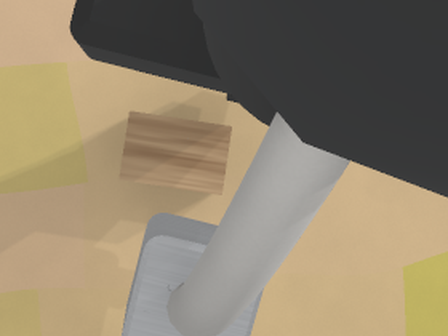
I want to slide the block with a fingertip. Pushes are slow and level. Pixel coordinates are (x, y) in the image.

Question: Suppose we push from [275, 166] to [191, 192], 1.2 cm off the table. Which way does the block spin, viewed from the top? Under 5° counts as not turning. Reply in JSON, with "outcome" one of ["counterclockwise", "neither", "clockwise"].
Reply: {"outcome": "clockwise"}
